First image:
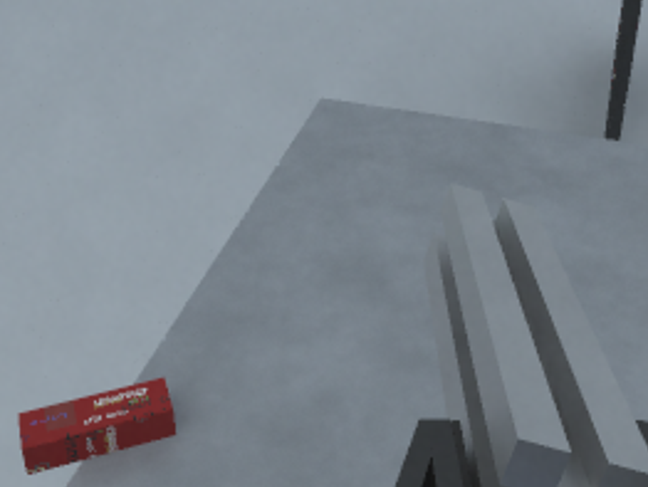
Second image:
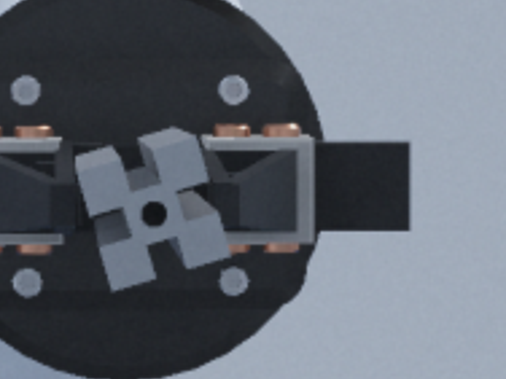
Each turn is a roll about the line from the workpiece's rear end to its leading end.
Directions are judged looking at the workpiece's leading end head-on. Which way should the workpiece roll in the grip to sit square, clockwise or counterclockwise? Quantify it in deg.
clockwise, 16°

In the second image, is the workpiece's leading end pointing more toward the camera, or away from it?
toward

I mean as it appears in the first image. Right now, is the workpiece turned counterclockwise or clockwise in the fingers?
clockwise

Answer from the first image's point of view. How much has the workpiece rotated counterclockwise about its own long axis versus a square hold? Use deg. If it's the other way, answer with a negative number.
-16
